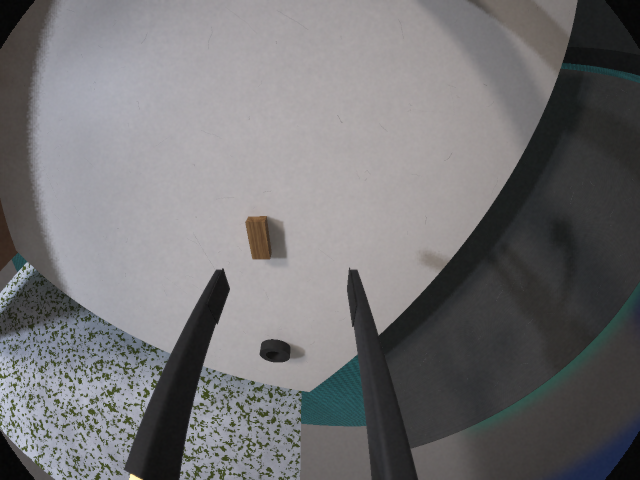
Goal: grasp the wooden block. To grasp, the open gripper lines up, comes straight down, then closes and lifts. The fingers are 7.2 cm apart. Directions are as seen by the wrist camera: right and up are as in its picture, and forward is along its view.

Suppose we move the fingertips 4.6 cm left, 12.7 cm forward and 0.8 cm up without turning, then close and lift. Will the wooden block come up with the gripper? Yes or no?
Yes
